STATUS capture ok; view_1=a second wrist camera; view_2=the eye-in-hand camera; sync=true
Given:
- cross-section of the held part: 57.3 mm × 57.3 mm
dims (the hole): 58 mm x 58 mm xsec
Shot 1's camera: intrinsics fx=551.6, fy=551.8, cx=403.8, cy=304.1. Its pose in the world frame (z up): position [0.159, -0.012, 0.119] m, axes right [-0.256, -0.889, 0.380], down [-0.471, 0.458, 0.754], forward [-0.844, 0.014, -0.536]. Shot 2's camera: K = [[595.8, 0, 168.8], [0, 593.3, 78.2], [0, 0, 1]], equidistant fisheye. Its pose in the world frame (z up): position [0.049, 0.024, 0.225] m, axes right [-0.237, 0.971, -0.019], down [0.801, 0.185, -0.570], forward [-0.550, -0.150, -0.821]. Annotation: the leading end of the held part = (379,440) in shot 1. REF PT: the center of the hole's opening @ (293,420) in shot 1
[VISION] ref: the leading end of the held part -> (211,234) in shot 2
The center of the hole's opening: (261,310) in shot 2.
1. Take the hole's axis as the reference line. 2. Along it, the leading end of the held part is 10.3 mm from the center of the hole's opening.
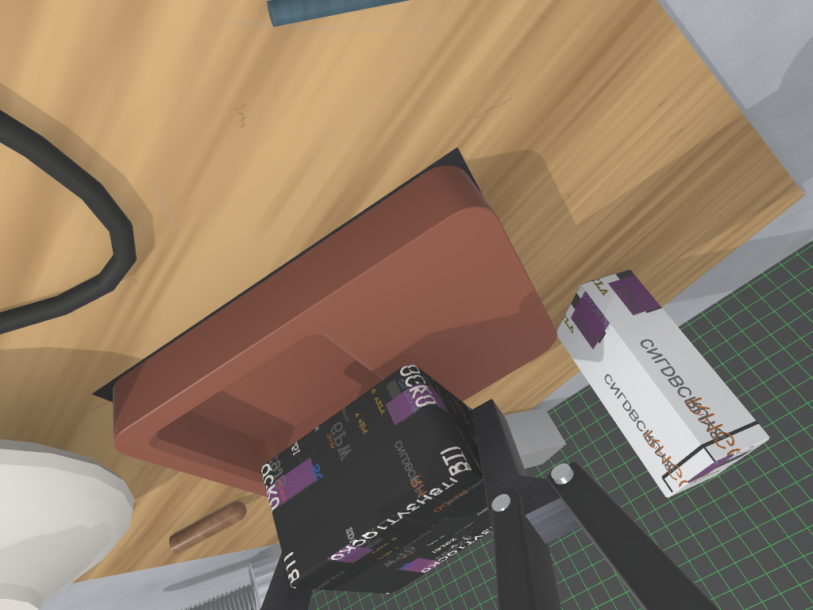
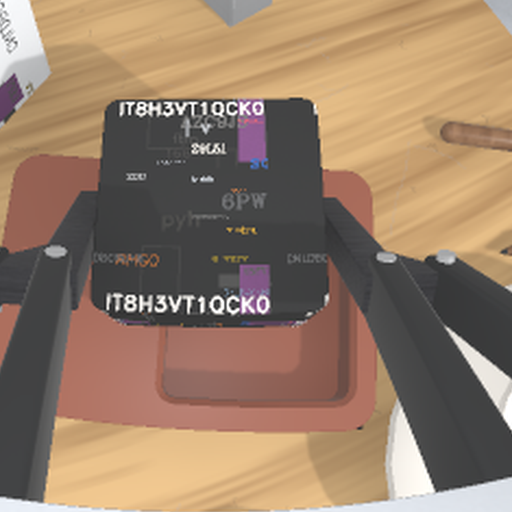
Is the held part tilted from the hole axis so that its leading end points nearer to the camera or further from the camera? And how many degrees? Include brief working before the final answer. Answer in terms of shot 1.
Leading end at (379,440)
30 mm back along its center line: (416,526)
If it were straight, that would be at (412,529)
The difference has a component of 0.7 px nearer to the camera
At about 1.1 px/mm, that's 0.7 / 1.1 = 0.6 mm
Its back end leans asin(0.6 / 30) = 1° that way, so its leading end points further from the camera
Answer: Further, 1 degree
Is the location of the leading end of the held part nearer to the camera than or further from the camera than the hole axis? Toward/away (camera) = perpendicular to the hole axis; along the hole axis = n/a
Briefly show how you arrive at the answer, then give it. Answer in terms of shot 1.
Leading end at (379,440), hole at (293,420)
Gap along the axis ≈ 10.3 mm
Pushed straight in, it lands at (370,414)
Its miss has a component of 19.2 px further from the camera
Scale that way ≈ 1.53 px/mm
Offset = 19.2 / 1.53 = 12.5 mm
Answer: Further
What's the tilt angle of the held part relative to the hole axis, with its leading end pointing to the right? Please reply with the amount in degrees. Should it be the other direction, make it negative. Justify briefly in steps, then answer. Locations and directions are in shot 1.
Leading end at (379,440)
30 mm back along its center line: (416,526)
If it were straight, that would be at (412,529)
The difference has a component of 4.8 px to the right
At about 3.41 px/mm, that's 4.8 / 3.41 = 1.4 mm
Its back end leans asin(1.4 / 30) = 3° that way, so its leading end points to the left
Answer: -3
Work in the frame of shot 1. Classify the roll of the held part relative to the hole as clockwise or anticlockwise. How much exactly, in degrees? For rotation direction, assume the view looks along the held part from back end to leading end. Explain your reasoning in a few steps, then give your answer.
Across its leading end, its midline runs from (312,487) to (450,392)
Matched to the hole, that would run from (310,486) to (452,393)
So it's rolled about 2° anticlockwise
Answer: Anticlockwise, 2 degrees
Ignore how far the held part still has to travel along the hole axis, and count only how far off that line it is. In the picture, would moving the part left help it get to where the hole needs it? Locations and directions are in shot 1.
Yes
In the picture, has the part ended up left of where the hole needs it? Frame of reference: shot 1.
No
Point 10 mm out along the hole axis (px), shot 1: (300,448)
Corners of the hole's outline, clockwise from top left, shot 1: (149,441), (316,334), (409,403), (276,483)
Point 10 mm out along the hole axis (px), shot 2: (265,305)
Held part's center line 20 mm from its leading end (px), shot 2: (211,216)
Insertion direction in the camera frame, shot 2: [0.03, 0.49, 0.87]
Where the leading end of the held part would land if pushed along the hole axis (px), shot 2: (210,242)
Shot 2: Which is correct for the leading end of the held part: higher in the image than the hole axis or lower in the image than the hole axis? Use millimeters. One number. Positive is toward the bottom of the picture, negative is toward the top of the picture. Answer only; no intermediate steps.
-22.6
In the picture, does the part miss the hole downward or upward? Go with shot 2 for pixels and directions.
It misses upward in the picture.
